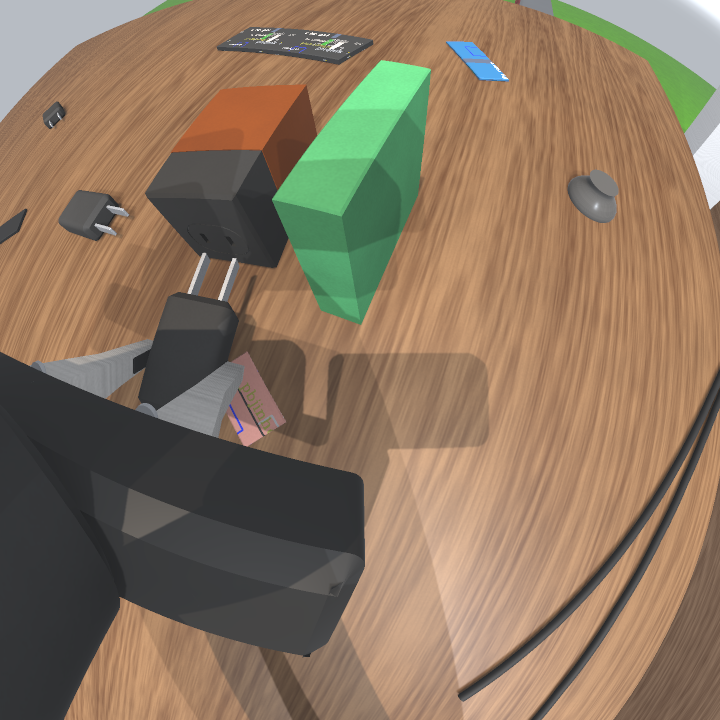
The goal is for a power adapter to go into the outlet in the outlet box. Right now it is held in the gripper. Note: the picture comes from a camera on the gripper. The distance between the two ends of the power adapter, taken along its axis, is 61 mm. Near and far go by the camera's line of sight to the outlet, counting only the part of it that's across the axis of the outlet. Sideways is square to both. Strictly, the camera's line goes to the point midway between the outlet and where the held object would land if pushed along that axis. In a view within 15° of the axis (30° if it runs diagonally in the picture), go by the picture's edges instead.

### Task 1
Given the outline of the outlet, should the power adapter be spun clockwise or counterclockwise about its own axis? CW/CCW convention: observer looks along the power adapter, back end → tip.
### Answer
counterclockwise

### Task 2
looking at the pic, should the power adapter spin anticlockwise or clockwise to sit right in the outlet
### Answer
anticlockwise

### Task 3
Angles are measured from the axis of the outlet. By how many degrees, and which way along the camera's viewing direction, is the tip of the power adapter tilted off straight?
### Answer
2.1° away from the camera

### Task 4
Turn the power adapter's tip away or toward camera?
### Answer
toward

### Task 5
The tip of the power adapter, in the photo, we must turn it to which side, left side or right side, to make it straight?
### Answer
right

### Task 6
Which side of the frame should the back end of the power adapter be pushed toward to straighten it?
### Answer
Left

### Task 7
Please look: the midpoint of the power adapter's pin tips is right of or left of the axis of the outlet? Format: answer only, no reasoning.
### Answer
right

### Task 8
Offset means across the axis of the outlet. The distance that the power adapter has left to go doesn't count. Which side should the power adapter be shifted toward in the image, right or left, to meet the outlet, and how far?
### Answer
Left, 5 mm

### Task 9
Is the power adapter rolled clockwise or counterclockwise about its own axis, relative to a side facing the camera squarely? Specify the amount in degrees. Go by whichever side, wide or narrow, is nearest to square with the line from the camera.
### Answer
23.3° counterclockwise

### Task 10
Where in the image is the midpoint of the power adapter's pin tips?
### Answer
(221, 258)

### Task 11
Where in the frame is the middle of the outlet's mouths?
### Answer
(217, 239)

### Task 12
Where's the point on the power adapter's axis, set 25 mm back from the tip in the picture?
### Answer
(200, 318)

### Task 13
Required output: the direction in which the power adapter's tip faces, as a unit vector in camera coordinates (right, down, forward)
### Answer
[0.20, -0.95, 0.22]

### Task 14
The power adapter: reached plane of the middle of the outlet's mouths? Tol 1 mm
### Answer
no

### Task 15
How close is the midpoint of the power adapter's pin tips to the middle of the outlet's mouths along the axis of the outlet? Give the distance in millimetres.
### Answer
8 mm

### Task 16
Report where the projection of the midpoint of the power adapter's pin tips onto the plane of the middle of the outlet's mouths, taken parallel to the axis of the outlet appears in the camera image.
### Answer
(229, 241)
